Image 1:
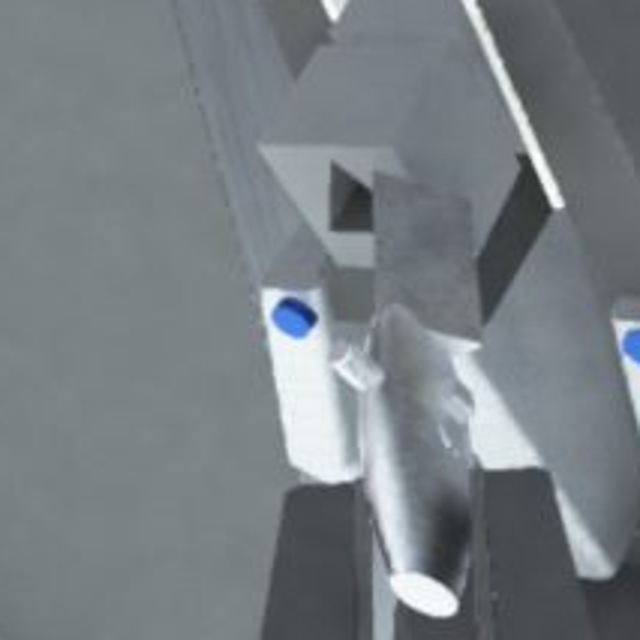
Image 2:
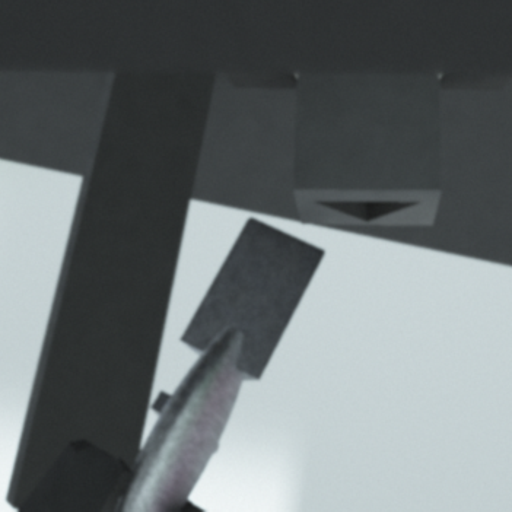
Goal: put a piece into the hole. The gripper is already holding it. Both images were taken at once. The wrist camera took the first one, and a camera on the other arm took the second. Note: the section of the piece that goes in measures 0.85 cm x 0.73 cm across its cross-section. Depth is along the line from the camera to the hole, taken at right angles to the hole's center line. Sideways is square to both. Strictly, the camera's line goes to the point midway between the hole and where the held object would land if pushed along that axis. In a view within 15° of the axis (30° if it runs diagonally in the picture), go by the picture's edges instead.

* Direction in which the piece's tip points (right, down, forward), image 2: [0.44, -0.77, 0.47]
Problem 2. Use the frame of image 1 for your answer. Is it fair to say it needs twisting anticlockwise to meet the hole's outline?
No
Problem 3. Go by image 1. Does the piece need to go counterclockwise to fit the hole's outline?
No
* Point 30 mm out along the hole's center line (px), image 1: [176, 545]
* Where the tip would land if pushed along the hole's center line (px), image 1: [419, 178]
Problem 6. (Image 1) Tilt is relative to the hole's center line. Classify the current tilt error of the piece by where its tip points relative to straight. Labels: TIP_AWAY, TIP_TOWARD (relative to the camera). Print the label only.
TIP_AWAY
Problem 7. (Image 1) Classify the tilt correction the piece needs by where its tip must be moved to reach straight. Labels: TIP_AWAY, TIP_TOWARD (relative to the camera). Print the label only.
TIP_TOWARD
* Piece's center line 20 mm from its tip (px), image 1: [417, 433]
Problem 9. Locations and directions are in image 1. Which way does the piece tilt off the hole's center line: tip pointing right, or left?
Left
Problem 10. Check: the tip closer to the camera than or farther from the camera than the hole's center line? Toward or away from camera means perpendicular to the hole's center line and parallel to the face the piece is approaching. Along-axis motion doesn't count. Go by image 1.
Closer
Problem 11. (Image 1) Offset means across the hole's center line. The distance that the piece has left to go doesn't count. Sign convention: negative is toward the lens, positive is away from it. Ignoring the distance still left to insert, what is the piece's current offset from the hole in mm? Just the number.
-8
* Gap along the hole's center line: 2 mm
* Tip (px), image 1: [406, 202]
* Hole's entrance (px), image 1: [363, 209]
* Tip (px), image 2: [290, 241]
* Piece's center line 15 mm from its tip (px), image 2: [214, 384]
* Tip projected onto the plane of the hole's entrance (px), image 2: [291, 216]
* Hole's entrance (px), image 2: [367, 208]
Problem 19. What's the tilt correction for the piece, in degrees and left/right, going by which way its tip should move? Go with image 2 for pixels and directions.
25.8° left
